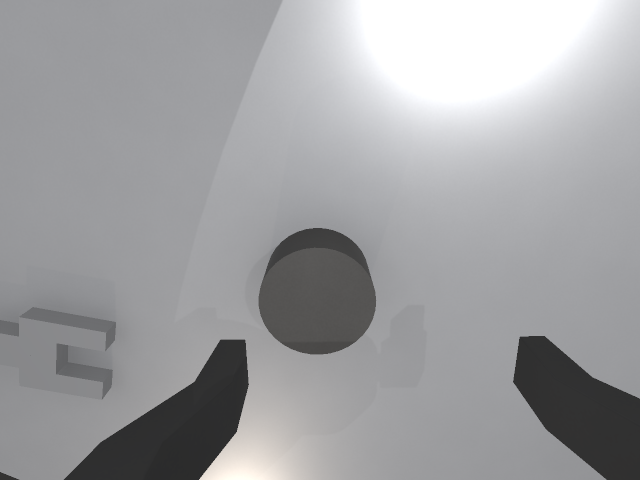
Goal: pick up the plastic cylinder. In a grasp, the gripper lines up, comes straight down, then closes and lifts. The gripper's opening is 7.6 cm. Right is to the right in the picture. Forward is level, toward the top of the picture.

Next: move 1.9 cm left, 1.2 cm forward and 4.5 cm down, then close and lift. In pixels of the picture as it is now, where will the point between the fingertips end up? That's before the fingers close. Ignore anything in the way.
(316, 265)

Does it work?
Yes.
